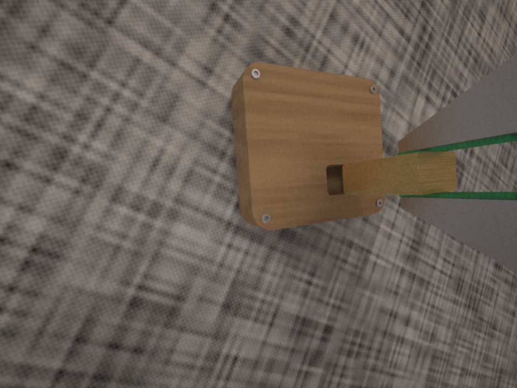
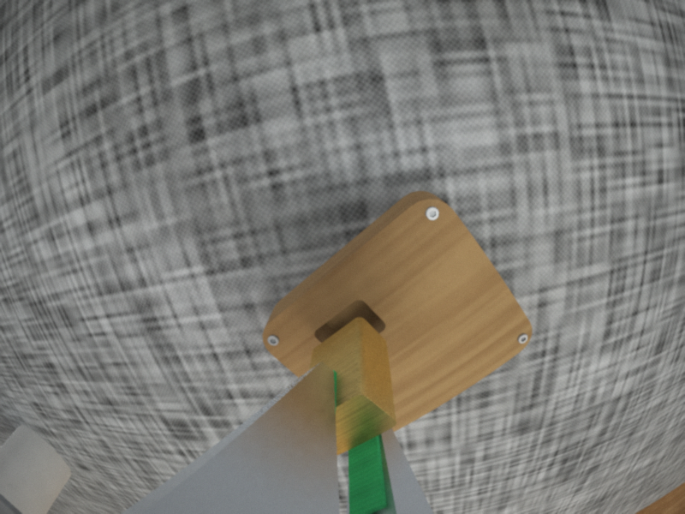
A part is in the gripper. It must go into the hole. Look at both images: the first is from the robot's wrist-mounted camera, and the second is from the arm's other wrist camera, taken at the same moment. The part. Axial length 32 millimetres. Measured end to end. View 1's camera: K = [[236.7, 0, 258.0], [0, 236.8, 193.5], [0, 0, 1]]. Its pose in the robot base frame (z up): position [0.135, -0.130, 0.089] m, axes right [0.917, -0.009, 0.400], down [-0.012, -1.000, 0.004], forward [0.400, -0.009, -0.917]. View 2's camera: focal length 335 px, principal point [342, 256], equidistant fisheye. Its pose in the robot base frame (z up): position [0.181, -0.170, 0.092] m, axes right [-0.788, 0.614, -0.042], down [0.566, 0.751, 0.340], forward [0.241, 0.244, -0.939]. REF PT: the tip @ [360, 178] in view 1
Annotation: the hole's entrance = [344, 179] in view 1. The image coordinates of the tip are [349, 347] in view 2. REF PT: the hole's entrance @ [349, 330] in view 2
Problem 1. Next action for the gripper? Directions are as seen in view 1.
It's lined up and straight, so slide it straight in.
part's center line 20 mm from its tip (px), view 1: [403, 174]
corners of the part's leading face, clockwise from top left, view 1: [341, 163], [375, 162], [377, 191], [343, 195]
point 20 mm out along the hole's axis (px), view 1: [379, 176]
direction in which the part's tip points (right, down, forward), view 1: [-0.40, 0.00, 0.92]
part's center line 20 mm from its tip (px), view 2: [347, 393]
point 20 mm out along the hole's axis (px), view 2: [347, 369]
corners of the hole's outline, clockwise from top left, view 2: [311, 333], [359, 297], [388, 326], [340, 360]
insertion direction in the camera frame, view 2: [0.04, -0.34, 0.94]
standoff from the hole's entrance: 10.1 mm
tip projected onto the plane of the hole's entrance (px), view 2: [349, 330]
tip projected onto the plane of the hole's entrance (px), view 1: [343, 179]
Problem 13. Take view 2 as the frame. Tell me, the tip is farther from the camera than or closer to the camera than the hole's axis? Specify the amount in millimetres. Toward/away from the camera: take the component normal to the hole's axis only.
0.2 mm closer
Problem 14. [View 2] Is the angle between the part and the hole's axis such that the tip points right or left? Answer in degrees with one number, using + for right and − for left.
0
